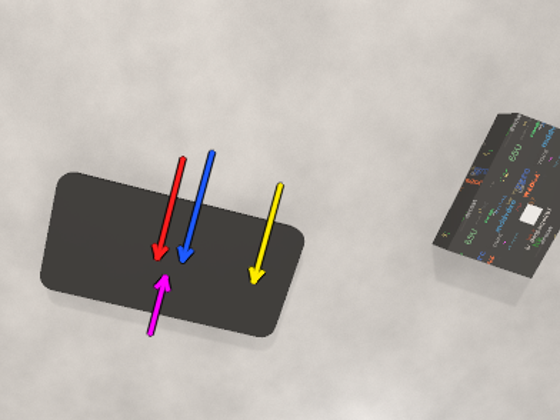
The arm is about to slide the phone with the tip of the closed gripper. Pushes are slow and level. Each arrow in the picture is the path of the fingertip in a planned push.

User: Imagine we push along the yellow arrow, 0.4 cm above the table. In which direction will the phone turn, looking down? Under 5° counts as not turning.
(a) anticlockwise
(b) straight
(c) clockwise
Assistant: c
